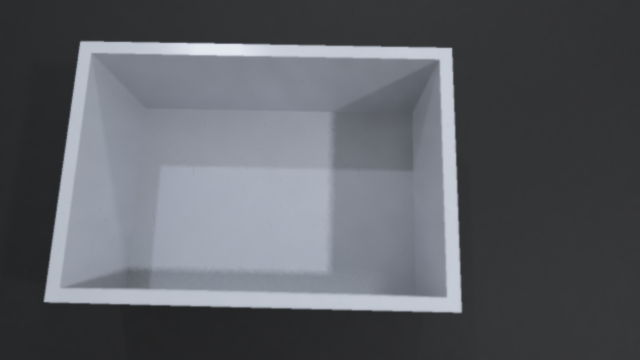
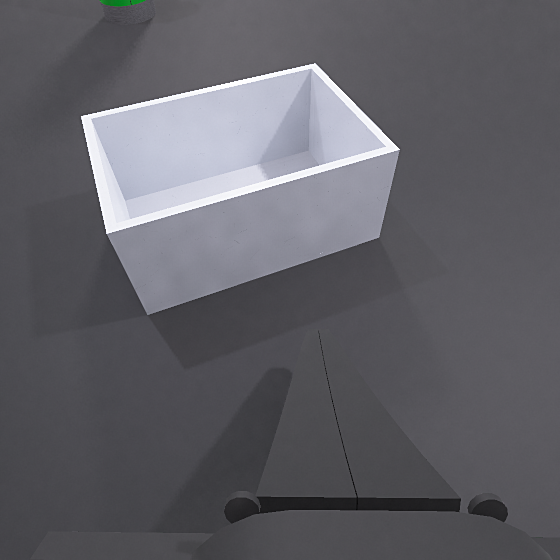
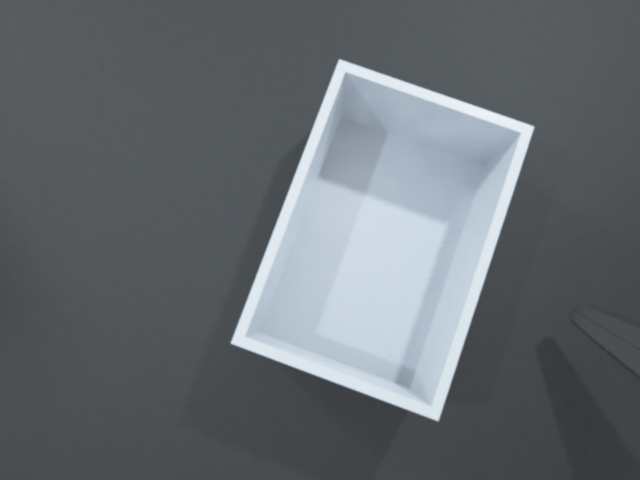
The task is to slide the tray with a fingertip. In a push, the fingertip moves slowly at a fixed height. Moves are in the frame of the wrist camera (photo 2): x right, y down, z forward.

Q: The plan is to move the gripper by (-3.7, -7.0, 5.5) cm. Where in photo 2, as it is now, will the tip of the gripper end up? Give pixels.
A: (235, 182)

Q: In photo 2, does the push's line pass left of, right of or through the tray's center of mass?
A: Through it

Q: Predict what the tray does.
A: It slides along with almost no turn.
